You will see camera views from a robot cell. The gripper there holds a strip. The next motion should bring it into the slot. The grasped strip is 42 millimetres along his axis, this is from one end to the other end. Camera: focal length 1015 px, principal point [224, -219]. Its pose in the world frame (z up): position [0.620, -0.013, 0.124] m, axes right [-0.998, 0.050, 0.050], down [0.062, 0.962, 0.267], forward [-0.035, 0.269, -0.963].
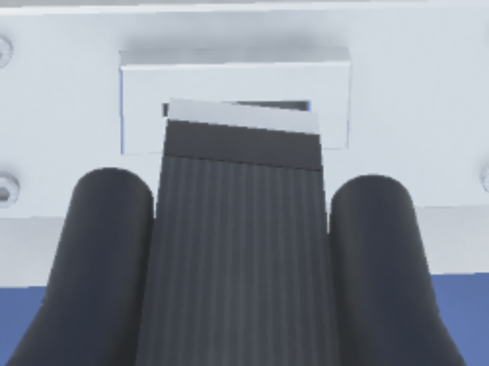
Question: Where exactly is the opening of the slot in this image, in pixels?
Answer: [236, 110]

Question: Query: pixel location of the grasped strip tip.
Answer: [243, 108]

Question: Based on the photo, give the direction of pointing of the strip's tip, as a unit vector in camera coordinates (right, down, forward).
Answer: [0.03, -0.32, 0.95]

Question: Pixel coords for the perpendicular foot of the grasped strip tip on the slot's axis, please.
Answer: [240, 147]

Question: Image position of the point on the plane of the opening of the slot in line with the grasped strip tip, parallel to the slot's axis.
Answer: [239, 72]

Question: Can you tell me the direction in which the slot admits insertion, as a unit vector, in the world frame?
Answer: [0.00, 0.00, -1.00]

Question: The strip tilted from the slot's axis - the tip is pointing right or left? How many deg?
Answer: 5 degrees right

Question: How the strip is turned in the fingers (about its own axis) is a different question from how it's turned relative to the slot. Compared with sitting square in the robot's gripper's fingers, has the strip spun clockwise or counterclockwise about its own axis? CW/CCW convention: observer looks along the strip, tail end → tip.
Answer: clockwise

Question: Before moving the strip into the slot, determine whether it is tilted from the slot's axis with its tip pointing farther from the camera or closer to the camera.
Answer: closer

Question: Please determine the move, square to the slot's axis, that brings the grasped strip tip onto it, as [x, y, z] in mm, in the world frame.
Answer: [0.6, 5.3, 0.0]

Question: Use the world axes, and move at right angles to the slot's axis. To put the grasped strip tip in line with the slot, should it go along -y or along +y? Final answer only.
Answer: +y

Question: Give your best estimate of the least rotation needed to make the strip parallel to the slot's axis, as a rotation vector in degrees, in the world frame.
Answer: [3, -5, 0]

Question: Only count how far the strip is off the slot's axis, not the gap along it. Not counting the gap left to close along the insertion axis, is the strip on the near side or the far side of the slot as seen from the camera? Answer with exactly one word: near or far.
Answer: near
